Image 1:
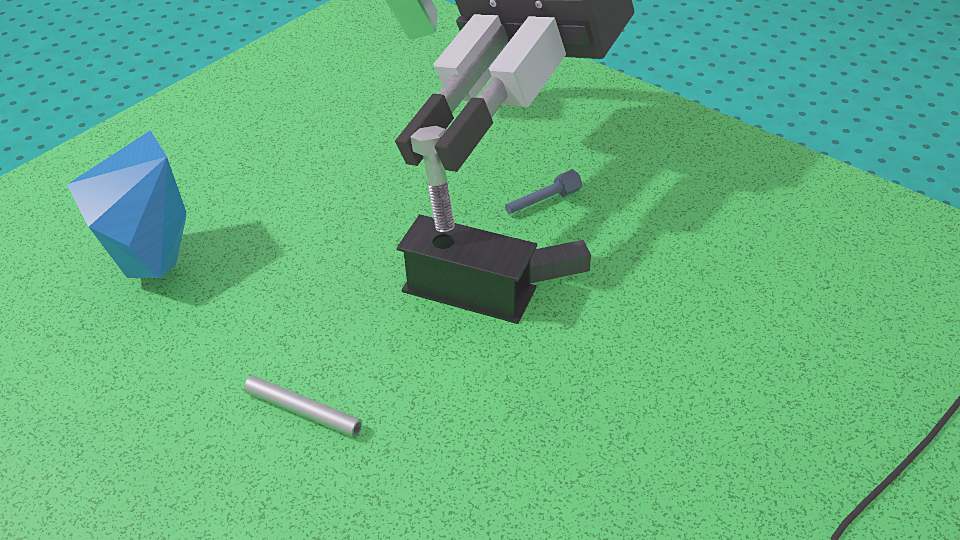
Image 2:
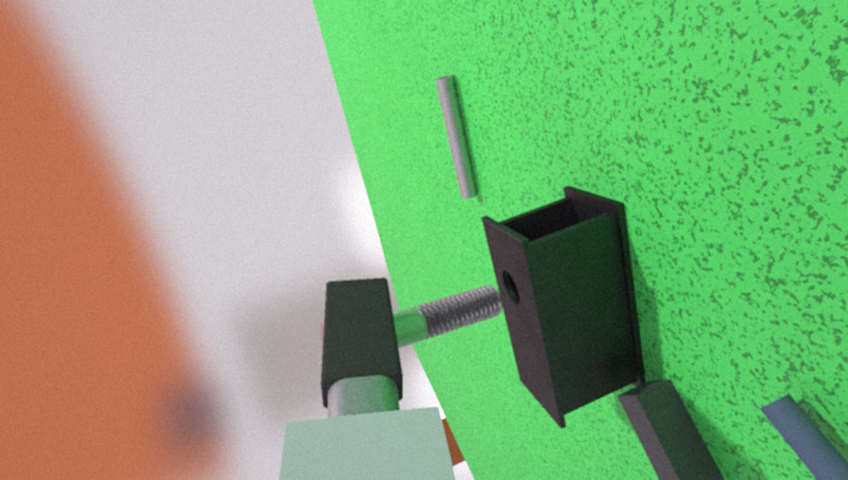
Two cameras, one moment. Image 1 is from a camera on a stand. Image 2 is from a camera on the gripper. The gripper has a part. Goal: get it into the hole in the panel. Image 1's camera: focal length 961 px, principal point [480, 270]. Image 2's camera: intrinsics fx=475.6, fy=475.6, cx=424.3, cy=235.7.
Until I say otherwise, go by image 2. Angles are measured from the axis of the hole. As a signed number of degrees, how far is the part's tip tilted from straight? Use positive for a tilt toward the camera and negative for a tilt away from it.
-16°

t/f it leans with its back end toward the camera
true

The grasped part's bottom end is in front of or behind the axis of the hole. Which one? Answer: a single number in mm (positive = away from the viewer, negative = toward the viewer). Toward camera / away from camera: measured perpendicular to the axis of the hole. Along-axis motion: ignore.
-2

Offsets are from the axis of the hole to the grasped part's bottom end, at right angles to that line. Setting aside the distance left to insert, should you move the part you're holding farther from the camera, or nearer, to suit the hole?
Farther

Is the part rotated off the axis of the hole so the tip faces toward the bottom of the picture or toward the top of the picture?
down

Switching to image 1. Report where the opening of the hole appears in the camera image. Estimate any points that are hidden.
[443, 241]

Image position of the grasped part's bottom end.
[445, 227]

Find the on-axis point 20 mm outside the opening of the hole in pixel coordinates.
[441, 216]

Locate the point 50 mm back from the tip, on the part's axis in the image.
[432, 150]

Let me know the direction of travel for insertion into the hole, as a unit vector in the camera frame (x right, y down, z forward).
[0.03, 0.72, 0.69]

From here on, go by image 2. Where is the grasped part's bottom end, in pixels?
[493, 300]

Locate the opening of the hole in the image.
[510, 287]

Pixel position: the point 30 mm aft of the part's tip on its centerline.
[419, 323]

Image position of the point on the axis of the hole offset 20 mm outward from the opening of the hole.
[461, 307]

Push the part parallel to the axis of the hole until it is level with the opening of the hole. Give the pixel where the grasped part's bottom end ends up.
[514, 291]

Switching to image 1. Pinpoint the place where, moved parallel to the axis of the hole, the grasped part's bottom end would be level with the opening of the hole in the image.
[446, 238]
